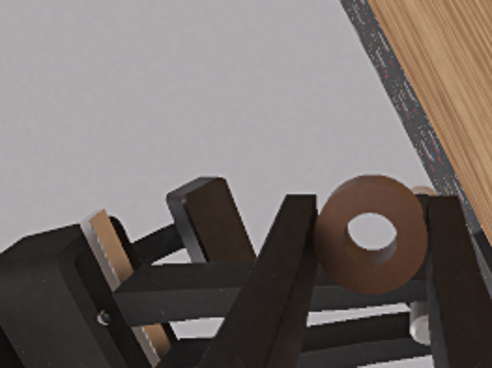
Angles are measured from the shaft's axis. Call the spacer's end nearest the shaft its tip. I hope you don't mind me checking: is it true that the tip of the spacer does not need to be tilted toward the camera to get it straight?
No
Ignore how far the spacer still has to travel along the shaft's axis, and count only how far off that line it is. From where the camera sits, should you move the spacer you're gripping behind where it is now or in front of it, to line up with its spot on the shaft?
Behind
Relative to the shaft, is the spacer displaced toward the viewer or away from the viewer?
Toward the viewer
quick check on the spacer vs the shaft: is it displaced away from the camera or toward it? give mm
toward the camera, 39.5 mm
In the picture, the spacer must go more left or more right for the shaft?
More right
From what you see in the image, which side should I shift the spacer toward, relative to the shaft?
The right
